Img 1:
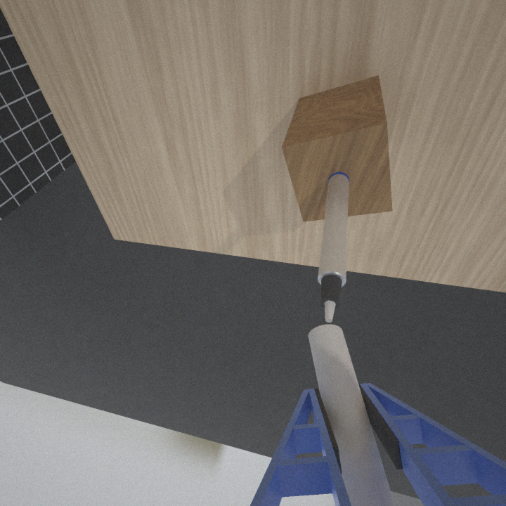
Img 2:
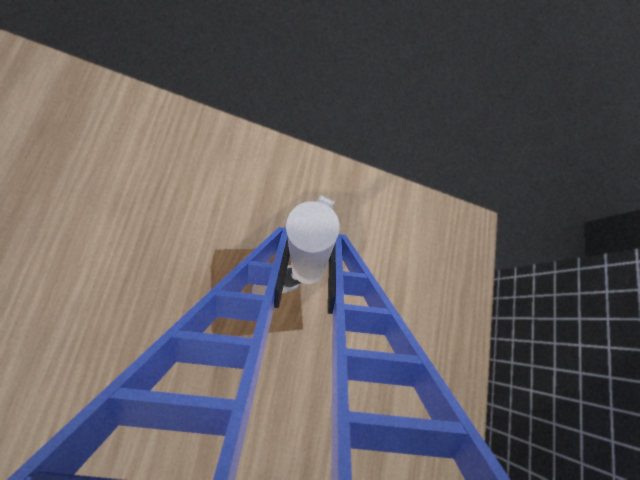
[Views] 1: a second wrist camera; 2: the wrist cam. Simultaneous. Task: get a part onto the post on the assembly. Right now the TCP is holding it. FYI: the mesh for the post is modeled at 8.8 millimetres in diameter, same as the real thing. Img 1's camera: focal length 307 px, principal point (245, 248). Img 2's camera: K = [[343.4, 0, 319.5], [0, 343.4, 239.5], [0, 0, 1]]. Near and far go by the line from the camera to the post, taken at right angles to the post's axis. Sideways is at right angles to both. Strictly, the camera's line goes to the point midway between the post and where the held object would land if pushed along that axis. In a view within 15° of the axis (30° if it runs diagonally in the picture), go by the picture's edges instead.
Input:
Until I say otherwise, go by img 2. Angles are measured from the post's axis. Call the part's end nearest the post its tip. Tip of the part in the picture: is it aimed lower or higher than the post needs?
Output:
lower
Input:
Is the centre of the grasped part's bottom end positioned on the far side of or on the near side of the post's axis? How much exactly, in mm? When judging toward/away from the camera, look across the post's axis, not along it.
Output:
far side, 2 mm
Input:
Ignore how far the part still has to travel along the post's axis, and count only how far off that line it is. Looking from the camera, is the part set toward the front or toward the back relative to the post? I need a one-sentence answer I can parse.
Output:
It is set toward the back.
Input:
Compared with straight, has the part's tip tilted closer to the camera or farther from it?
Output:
Farther from the camera.
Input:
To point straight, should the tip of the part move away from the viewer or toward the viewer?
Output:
toward
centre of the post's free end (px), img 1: (328, 320)
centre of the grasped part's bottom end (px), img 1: (325, 333)
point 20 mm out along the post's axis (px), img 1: (325, 369)
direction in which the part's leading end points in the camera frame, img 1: [-0.04, -0.68, 0.73]
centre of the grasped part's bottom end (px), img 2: (308, 267)
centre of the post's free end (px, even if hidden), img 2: (301, 272)
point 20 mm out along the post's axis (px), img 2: (317, 266)
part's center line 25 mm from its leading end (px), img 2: (309, 253)
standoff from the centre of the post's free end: 5 mm
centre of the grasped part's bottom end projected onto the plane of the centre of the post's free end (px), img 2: (304, 269)
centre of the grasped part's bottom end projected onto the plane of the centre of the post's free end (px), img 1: (325, 322)
